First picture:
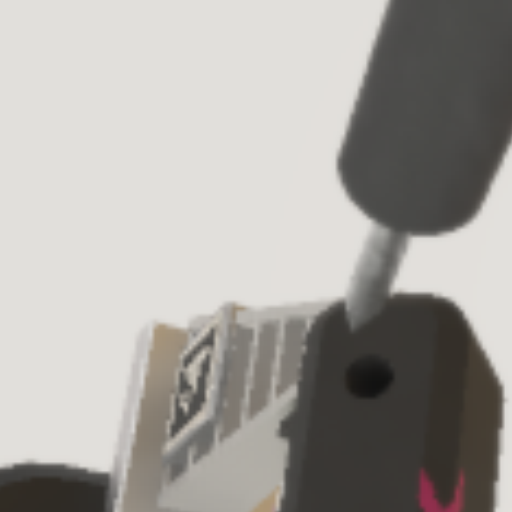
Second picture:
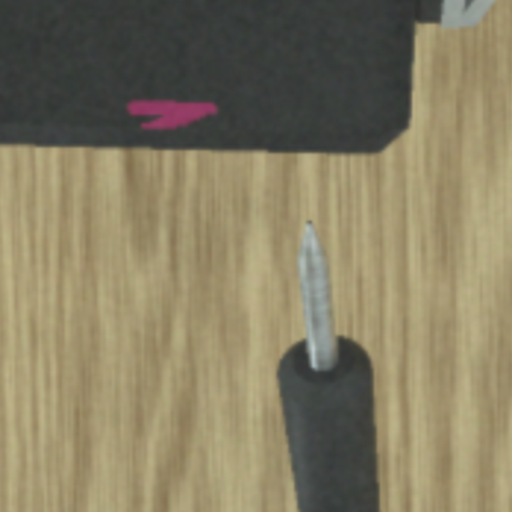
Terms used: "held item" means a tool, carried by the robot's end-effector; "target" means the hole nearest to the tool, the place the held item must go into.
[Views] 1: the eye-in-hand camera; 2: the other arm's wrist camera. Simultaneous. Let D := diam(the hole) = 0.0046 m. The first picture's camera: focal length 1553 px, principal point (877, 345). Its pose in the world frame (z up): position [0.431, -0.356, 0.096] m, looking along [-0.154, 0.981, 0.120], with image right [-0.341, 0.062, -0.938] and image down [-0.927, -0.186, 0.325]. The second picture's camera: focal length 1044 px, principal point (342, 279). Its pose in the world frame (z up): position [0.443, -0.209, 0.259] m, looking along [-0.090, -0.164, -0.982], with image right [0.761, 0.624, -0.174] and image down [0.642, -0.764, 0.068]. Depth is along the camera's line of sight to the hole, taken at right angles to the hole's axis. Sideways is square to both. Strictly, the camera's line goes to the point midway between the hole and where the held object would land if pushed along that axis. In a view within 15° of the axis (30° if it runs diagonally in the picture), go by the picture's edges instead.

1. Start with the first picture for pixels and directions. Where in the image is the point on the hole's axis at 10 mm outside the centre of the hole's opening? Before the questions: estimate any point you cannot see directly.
(334, 327)
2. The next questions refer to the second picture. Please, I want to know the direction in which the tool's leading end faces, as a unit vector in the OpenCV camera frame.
[-0.05, -0.69, -0.72]
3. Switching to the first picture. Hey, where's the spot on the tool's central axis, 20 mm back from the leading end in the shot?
(403, 201)
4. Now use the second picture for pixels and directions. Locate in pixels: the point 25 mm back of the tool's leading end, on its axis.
(325, 377)
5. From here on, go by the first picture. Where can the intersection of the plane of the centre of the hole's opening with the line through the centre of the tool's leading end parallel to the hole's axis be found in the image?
(381, 369)
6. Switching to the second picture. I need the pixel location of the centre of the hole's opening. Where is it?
(304, 142)
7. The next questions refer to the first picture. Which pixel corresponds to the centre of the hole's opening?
(369, 376)
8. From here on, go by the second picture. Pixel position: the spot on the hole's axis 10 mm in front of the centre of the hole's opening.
(302, 241)
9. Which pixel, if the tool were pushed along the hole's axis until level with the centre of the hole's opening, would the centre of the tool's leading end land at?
(311, 140)
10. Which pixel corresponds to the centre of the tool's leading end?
(309, 222)
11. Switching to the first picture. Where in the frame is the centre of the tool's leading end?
(353, 328)
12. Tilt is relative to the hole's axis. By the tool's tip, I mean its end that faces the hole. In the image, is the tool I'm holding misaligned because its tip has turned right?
No
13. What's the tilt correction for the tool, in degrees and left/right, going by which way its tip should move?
25° right
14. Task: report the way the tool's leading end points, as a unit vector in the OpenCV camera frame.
[-0.45, 0.49, 0.75]
